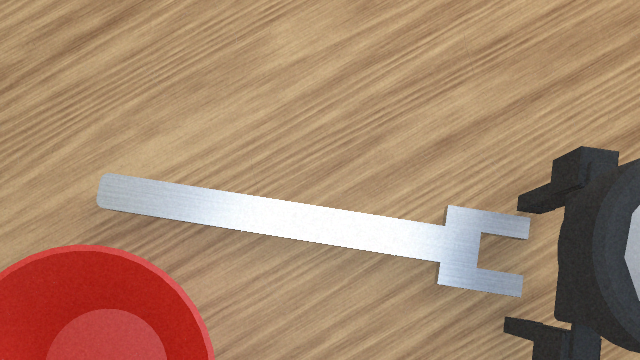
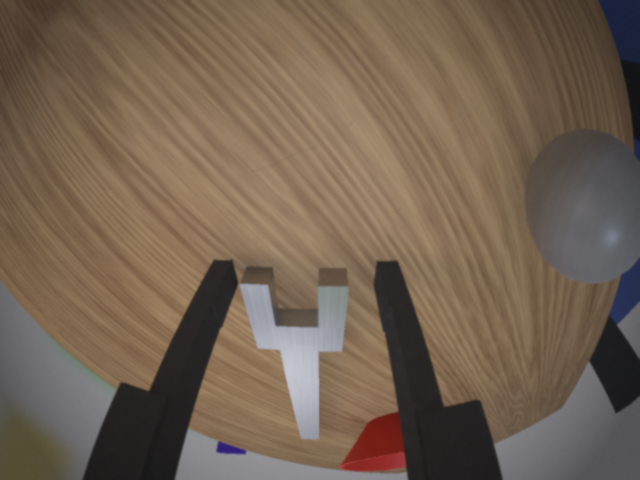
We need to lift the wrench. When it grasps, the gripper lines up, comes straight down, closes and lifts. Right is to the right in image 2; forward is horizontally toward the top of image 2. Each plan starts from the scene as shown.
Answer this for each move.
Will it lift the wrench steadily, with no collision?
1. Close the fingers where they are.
No.
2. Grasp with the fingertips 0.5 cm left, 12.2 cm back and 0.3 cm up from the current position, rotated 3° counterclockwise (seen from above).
Yes.
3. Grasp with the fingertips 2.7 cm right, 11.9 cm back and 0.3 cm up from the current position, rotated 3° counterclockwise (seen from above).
No.
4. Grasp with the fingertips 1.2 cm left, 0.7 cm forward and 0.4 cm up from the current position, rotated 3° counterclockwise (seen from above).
No.
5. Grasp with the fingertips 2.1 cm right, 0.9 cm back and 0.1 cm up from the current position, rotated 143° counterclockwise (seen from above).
No.
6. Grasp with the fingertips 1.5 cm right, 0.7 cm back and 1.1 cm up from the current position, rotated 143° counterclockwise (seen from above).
No.
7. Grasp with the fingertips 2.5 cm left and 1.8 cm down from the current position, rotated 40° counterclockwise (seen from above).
No.
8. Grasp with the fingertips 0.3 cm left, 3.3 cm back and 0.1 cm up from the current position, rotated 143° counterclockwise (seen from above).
No.
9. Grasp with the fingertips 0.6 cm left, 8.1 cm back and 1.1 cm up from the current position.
No.
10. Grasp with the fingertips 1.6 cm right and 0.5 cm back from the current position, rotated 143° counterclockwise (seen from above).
No.
